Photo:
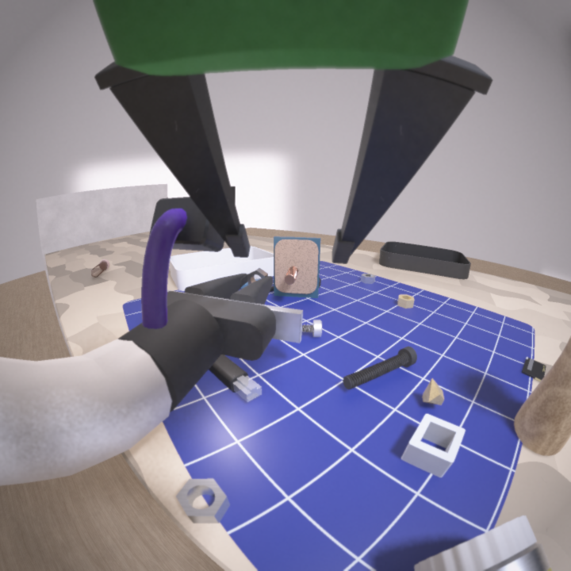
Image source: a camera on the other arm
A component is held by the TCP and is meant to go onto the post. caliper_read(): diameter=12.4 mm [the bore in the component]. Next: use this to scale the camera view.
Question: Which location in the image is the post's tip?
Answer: (289, 279)
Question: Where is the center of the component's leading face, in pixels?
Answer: (259, 277)
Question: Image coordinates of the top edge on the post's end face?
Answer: (289, 274)
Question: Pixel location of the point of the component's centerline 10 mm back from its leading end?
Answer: (256, 280)
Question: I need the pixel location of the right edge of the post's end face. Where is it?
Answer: (294, 279)
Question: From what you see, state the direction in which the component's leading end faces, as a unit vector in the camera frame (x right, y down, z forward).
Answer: [0.26, -0.32, 0.91]
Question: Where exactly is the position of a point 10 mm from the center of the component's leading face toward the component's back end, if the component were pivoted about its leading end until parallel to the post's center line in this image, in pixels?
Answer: (257, 280)
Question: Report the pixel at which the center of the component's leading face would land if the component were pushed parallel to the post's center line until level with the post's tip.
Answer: (260, 276)
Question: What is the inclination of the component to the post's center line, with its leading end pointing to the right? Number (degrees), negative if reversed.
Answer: +6.6
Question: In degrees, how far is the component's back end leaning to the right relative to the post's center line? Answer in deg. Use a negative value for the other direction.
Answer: -6.6
